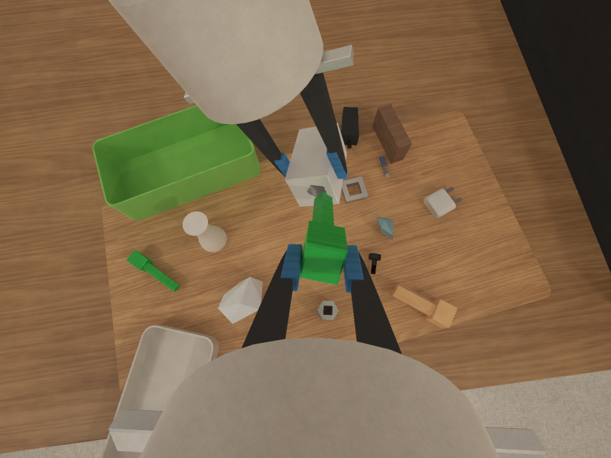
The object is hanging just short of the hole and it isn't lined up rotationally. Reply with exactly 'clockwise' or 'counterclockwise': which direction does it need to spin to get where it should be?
counterclockwise

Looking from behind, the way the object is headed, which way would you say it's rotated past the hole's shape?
Clockwise.

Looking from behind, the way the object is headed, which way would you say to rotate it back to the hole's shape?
Counterclockwise.

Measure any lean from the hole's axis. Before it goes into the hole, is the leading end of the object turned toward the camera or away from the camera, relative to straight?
away

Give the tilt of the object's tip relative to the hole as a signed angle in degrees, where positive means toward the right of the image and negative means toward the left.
-3°

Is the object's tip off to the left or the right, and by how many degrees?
The left, 3°

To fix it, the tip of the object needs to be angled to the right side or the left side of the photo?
It needs to be angled to the right side.

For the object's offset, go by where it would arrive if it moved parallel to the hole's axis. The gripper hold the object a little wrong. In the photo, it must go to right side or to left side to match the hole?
Left side

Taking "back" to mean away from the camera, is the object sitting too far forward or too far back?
too far forward

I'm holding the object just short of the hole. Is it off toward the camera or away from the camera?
It's off toward the camera.
